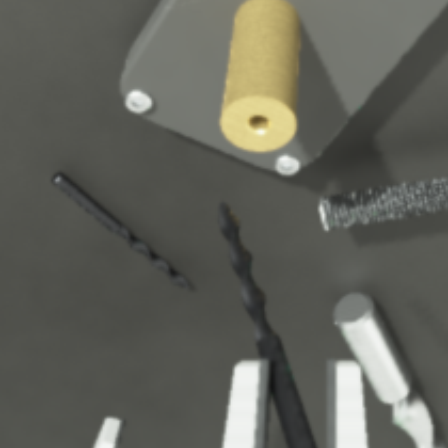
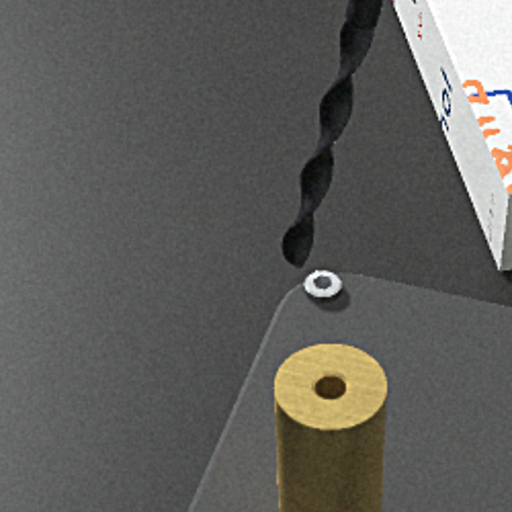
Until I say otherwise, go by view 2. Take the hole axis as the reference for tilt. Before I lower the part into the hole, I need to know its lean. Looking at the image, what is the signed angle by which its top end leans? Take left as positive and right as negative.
-15°

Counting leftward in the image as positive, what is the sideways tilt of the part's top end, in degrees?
-15°

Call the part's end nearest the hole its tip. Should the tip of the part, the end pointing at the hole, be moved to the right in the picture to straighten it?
Yes

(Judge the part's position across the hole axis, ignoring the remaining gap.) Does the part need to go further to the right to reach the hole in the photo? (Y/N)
Y

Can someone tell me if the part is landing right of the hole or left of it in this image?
It's landing left of it.

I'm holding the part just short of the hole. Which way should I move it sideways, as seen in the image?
Right.

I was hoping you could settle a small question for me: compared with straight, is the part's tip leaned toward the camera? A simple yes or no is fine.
Yes

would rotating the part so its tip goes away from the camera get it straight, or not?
yes

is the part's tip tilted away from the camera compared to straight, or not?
no
